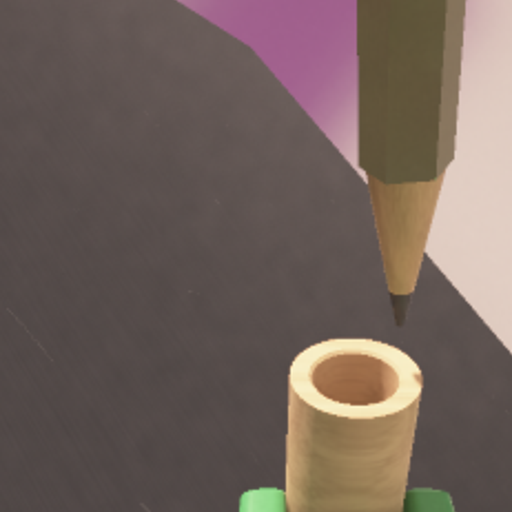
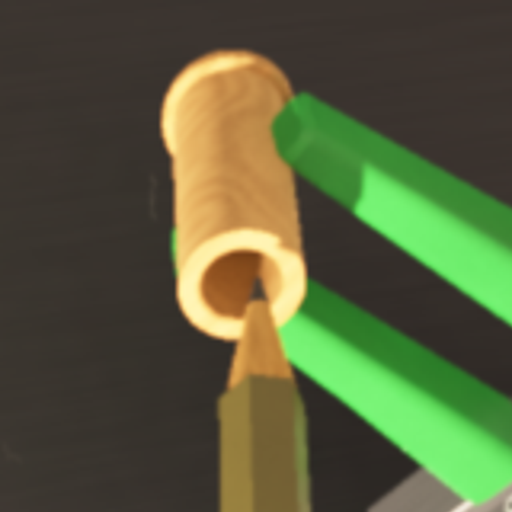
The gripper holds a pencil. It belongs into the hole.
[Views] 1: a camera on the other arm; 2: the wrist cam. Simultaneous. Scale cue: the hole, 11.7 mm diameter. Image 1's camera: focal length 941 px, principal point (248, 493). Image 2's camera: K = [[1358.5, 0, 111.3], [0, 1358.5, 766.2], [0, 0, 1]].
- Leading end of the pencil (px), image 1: (400, 324)
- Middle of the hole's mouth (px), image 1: (355, 376)
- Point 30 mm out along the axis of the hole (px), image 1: (377, 156)
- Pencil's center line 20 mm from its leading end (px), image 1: (405, 180)
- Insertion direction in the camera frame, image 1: [0.00, 0.72, 0.69]
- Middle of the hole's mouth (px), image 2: (241, 286)
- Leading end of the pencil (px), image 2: (257, 280)
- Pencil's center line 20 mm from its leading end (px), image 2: (261, 390)
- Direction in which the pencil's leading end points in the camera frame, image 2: [0.03, -0.87, 0.49]
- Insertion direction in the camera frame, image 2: [0.01, -0.82, 0.57]
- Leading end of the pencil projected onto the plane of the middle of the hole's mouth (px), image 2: (255, 250)
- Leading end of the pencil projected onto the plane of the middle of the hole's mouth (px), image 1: (394, 365)

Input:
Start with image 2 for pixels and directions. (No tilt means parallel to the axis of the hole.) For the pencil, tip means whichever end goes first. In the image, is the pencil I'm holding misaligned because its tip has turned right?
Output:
Yes

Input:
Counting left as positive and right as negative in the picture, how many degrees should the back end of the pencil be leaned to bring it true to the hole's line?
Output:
-2°

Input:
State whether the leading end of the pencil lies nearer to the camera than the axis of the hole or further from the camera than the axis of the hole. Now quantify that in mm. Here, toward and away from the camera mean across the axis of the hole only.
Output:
5 mm nearer

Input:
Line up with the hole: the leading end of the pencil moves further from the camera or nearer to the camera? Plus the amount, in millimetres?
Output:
5 mm further

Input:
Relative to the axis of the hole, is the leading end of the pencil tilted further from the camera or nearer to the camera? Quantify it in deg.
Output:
5 degrees nearer

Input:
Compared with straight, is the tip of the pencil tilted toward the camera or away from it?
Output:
The tip is tilted 5° toward the camera.

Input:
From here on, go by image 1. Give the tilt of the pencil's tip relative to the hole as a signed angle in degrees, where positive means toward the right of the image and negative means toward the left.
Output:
+4°
